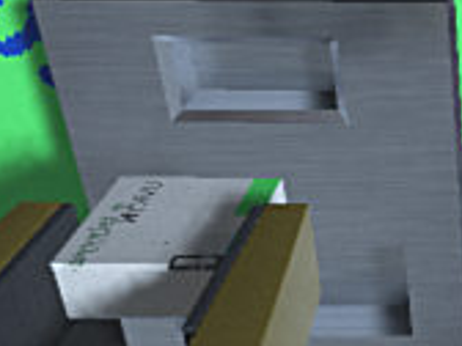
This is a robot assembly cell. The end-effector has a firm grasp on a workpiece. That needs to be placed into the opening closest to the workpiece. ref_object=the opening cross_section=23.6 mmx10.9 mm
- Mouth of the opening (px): (252,81)
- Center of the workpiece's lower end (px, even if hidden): (207,201)
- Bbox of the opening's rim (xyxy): [164, 46, 336, 114]
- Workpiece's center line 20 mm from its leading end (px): (149,293)
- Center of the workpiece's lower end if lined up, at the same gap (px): (189,171)
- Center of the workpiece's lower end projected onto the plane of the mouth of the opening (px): (266,107)
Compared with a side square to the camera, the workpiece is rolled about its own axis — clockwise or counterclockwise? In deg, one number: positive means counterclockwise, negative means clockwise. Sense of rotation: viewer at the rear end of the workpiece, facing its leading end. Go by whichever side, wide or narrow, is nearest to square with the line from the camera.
35.4
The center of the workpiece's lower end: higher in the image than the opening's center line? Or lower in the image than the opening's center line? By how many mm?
Lower, 4.3 mm
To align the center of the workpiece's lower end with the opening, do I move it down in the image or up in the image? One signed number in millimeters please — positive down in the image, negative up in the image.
-4.3
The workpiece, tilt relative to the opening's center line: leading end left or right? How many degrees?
Left, 0.1°
